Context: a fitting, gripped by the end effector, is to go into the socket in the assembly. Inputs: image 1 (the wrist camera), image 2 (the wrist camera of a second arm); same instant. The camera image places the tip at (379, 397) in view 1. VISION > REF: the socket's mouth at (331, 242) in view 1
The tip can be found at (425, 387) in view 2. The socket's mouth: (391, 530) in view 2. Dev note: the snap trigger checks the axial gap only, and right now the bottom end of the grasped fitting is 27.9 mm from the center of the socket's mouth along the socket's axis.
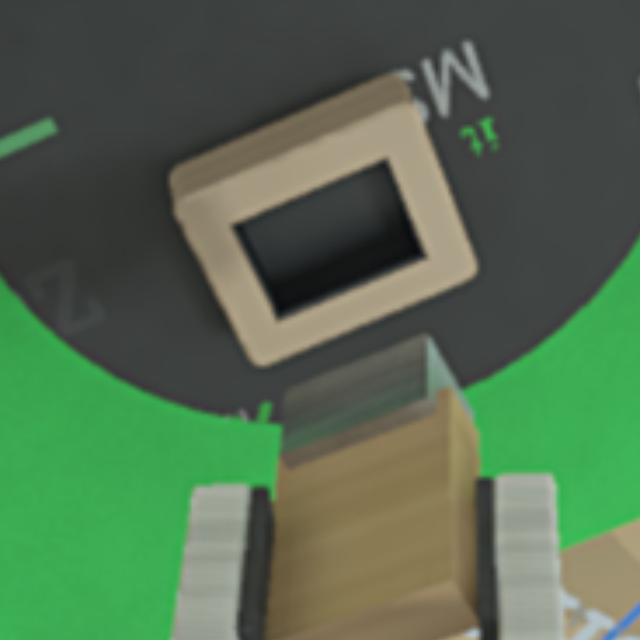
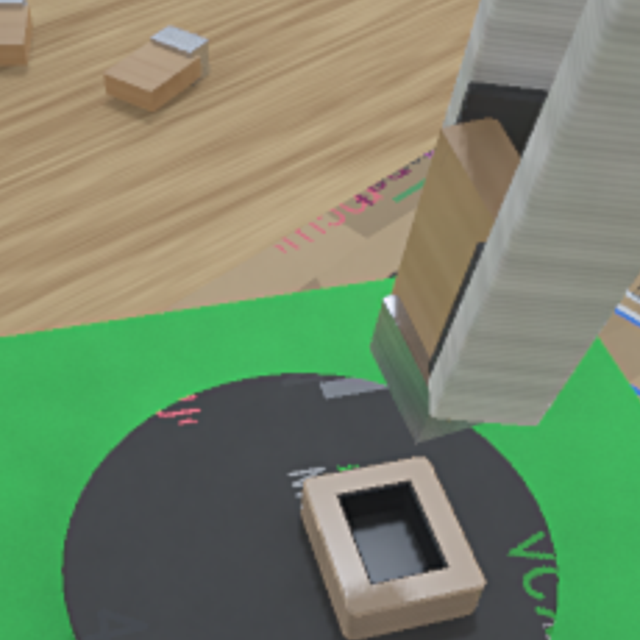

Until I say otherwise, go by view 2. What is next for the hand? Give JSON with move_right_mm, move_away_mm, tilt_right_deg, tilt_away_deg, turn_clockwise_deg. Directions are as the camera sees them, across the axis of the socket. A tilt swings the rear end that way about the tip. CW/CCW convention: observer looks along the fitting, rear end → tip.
{"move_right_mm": -0.3, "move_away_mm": -0.3, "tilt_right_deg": -6, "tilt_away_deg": 10, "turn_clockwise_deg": 7}
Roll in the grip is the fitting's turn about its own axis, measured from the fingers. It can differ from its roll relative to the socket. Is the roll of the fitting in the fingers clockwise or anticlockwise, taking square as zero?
anticlockwise
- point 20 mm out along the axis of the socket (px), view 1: (362, 347)
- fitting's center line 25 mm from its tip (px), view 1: (372, 596)
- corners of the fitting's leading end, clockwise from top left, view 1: (290, 388), (425, 333), (468, 407), (336, 457)
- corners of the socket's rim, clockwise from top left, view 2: (339, 495), (408, 482), (445, 565), (372, 581)
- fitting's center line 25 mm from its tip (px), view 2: (492, 228)
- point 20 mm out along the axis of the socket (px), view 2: (412, 435)
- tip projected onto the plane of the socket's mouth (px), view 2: (393, 529)
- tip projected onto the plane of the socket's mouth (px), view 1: (333, 245)
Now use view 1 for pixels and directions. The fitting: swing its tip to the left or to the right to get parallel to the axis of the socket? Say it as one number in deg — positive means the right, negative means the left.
-12
